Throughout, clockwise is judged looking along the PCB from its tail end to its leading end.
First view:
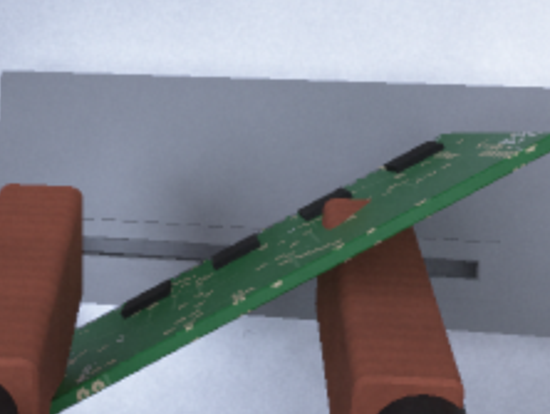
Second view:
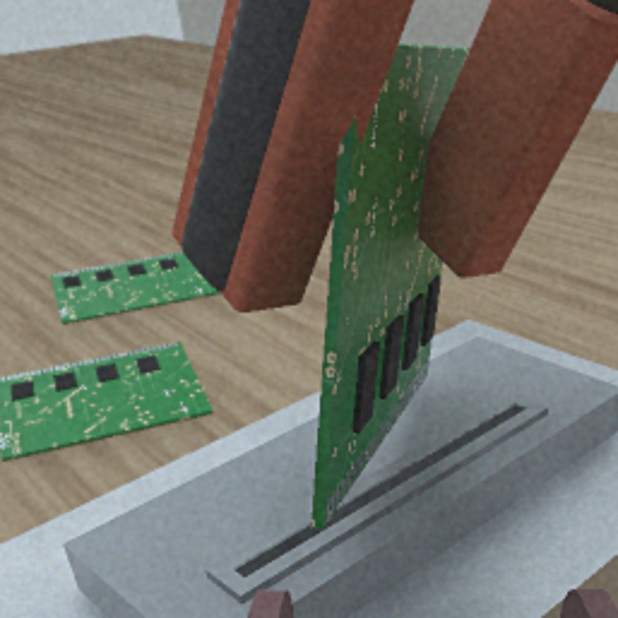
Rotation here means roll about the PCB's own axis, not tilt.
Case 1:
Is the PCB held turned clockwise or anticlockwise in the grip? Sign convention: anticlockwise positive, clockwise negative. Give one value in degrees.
30.6
